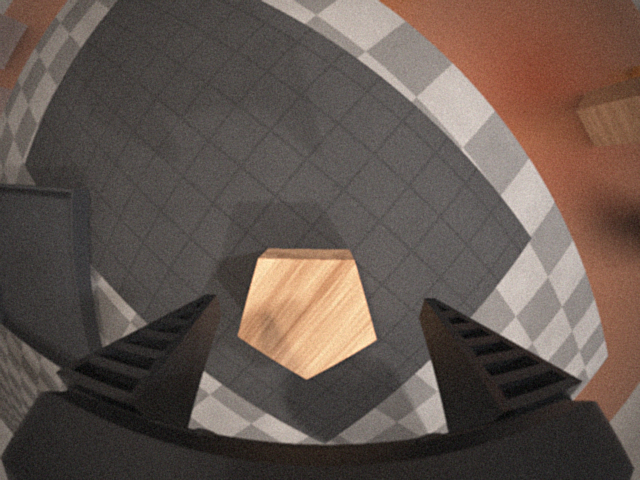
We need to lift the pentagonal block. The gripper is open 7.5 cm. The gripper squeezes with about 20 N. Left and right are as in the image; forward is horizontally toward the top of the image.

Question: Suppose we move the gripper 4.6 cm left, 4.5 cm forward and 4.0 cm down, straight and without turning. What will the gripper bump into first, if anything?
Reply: Nothing

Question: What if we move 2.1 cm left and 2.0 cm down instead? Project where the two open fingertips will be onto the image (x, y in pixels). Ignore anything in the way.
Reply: [193, 285] and [359, 291]

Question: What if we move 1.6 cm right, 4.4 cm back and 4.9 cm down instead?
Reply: [284, 342] and [410, 341]

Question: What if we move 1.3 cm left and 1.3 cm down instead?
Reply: [203, 291] and [381, 296]

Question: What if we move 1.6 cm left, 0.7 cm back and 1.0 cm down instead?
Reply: [194, 309] and [373, 316]

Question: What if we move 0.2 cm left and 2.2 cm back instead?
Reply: [221, 354] and [408, 359]

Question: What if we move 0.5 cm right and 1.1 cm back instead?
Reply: [234, 332] and [428, 333]
